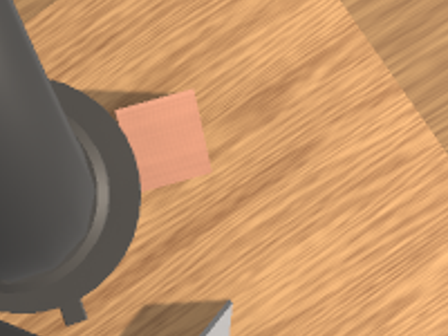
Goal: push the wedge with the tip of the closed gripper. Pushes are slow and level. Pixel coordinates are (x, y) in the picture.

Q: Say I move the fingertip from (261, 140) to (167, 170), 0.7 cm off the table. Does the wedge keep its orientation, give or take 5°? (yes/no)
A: no
